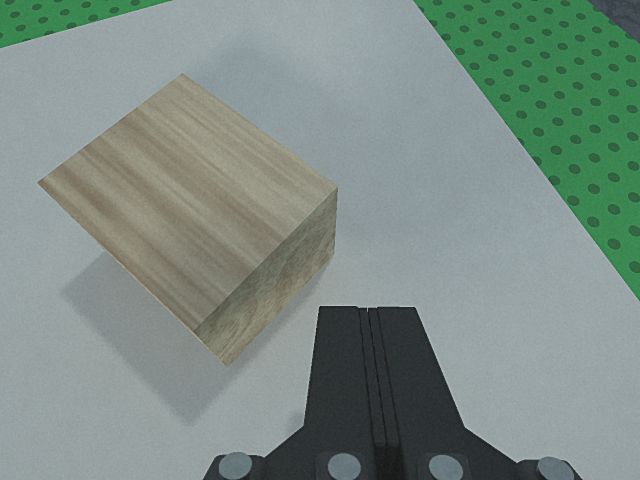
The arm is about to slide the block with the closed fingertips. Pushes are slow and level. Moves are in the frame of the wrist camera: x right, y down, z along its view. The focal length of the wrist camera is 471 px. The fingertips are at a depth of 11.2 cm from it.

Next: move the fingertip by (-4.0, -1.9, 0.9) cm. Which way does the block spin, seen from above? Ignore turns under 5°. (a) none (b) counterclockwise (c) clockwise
c
